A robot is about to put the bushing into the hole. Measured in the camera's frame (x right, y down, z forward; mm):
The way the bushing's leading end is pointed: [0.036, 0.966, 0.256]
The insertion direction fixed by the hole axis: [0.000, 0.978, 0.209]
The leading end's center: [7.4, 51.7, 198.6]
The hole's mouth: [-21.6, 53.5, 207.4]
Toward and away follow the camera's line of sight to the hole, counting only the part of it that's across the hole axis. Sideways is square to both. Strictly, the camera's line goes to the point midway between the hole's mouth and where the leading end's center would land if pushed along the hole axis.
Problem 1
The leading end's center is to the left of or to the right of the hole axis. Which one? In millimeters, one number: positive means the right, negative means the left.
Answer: 28.6
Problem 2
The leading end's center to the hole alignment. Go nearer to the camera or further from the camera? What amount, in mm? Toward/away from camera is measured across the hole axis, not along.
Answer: 9.4 mm further
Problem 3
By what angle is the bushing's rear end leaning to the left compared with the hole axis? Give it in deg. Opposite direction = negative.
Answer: 2
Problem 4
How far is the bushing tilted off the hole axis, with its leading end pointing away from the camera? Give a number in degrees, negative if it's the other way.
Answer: 3
